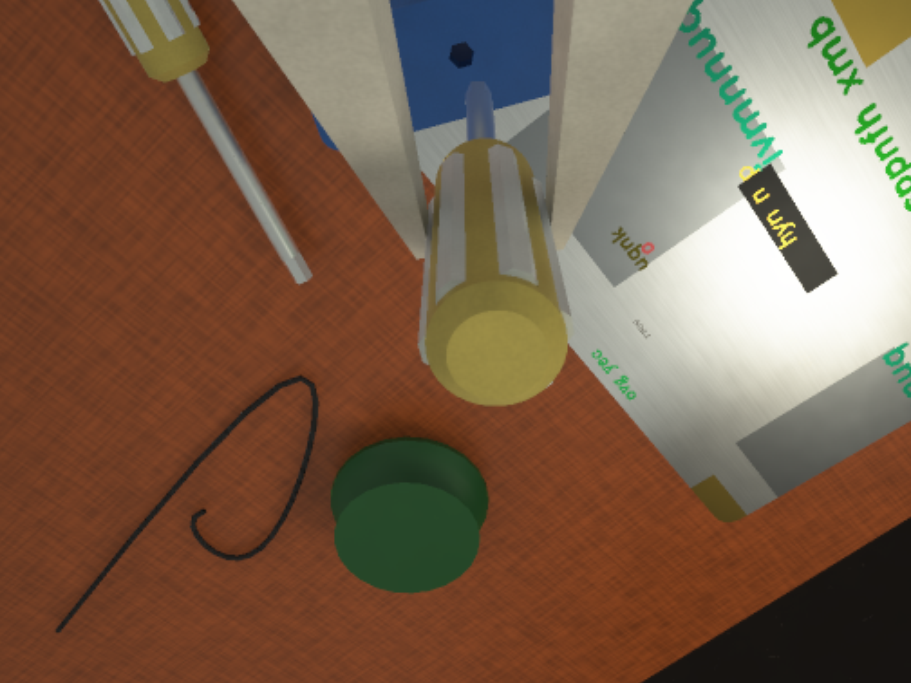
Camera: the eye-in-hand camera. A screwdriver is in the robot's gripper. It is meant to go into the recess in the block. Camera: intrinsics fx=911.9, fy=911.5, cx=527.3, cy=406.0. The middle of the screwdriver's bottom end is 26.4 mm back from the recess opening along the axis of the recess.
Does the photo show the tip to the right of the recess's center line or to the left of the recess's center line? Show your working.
Tip at (478, 92), recess at (461, 55)
Gap along the axis ≈ 26.4 mm
Pushed straight in, it lands at (476, 70)
Its miss has a component of 14.5 px to the right
Scale that way ≈ 3.35 px/mm
Offset = 14.5 / 3.35 = 4.3 mm
Answer: right
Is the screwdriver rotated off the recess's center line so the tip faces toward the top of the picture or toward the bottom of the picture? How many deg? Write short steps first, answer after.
Tip at (478, 92)
50 mm back along its center line: (482, 146)
If it were straight, that would be at (482, 146)
The difference has a component of 0.0 px toward the bottom of the picture
At about 4.33 px/mm, that's 0.0 / 4.33 = 0.0 mm
Its tail end leans asin(0.0 / 50) = 0° that way
Answer: 0°
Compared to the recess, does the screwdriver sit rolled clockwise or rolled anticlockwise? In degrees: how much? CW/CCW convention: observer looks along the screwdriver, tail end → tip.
12° clockwise
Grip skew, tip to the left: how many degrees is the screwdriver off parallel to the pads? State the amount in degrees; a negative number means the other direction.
0
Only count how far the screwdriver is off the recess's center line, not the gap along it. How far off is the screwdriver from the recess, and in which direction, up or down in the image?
4.4 mm down
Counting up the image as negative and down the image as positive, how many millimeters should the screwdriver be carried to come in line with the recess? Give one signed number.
-4.4 mm
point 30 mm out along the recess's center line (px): (462, 79)
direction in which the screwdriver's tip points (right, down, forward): [-0.06, -0.54, 0.84]
